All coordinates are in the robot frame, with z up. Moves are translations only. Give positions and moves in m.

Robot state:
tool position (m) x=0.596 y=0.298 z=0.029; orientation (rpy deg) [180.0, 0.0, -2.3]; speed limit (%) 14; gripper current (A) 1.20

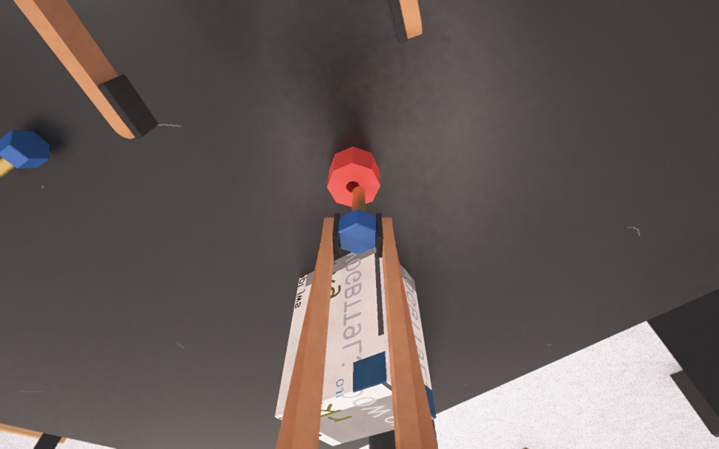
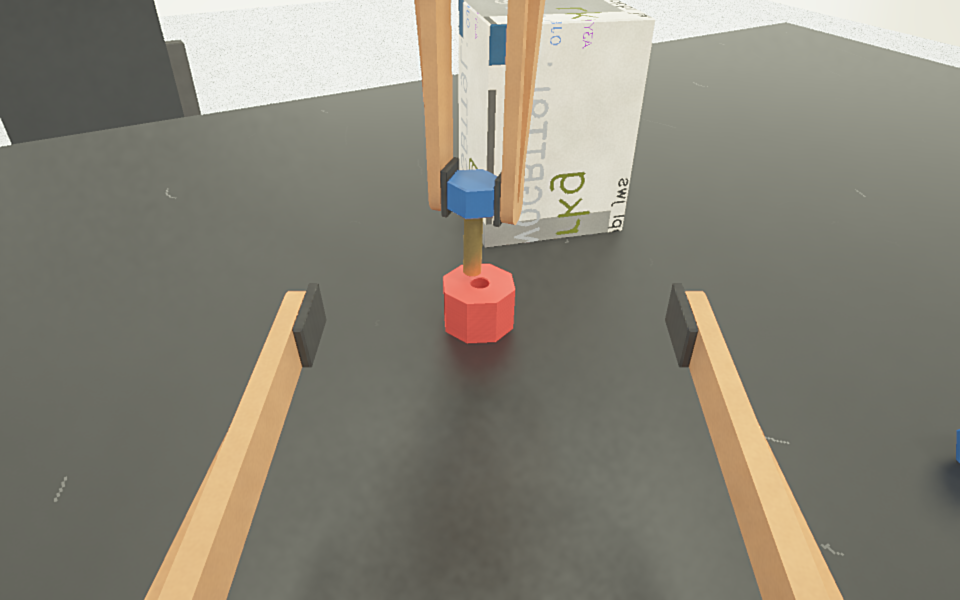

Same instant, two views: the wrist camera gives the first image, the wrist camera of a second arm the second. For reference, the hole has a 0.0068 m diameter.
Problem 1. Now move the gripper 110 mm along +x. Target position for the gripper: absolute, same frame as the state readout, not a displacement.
x=0.706 y=0.298 z=0.029
